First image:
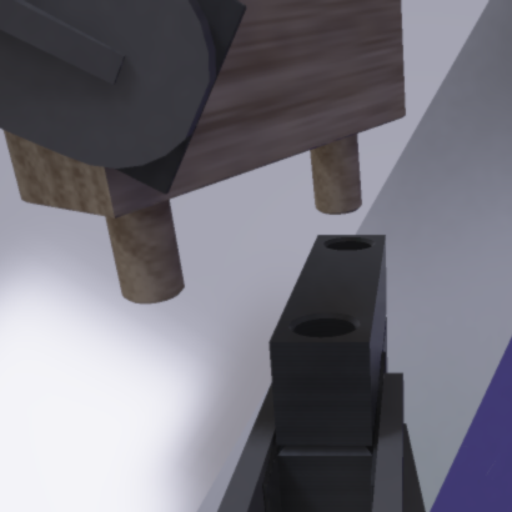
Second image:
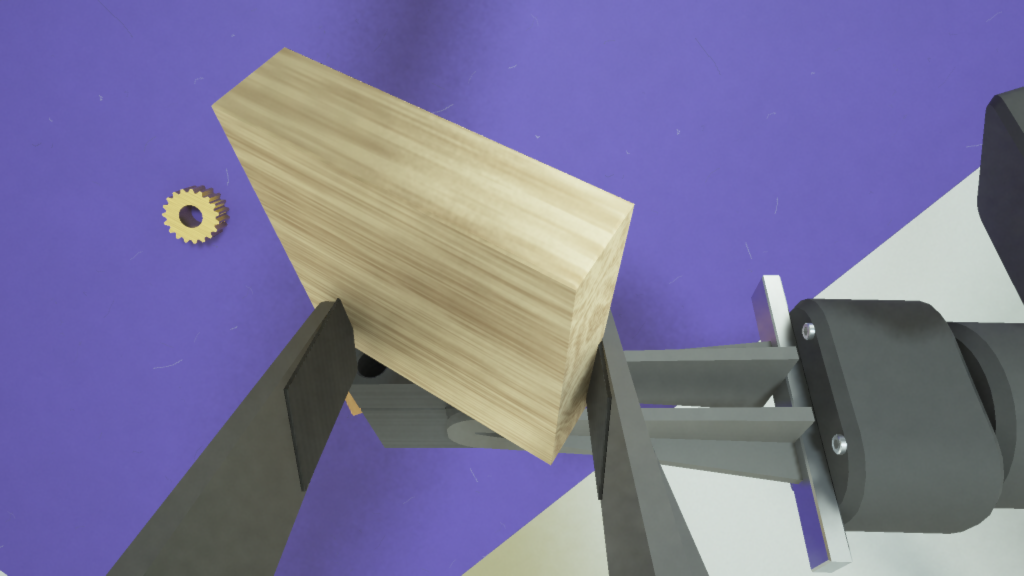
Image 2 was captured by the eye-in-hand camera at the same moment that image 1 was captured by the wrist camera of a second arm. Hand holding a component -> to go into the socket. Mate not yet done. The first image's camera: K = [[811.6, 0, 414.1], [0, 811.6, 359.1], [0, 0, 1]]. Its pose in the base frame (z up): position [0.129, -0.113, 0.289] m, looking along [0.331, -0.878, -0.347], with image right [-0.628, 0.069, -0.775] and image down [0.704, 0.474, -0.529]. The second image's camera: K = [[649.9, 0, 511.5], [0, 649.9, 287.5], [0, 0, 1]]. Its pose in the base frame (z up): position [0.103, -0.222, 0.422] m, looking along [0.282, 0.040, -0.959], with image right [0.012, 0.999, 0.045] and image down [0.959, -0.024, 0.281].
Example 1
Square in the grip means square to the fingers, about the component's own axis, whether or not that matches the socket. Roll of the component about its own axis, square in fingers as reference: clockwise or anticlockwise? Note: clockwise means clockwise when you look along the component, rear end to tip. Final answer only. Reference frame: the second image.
Clockwise
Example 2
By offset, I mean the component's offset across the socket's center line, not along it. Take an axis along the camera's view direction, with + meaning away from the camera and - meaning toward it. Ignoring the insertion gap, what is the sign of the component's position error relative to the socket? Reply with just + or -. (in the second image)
-
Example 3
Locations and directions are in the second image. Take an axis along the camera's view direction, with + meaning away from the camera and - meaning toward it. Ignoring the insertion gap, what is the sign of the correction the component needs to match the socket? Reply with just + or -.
+
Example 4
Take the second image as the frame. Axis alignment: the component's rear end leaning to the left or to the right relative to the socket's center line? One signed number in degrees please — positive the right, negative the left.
3
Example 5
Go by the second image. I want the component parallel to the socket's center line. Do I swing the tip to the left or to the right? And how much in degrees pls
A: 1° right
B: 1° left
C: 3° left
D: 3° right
D
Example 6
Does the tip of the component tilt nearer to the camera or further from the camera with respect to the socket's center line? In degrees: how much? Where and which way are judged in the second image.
Further, 3°
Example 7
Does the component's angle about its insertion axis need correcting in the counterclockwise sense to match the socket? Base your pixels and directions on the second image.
Yes.
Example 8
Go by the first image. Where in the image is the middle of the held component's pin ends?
[258, 245]
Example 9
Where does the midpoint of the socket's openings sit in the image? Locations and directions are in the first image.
[338, 278]
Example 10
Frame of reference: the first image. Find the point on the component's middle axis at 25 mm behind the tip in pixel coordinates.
[236, 71]
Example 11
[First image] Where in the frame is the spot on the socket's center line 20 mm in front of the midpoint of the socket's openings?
[333, 148]
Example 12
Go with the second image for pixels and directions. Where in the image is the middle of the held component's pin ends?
[456, 391]
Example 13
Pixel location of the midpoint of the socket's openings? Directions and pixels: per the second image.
[448, 362]
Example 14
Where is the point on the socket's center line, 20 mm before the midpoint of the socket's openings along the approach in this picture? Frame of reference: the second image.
[436, 322]
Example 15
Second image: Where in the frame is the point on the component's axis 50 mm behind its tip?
[435, 280]
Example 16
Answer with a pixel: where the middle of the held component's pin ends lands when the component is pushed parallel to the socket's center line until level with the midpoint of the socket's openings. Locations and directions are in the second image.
[459, 401]
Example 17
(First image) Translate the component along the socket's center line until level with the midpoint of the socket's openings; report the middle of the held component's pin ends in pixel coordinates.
[261, 285]
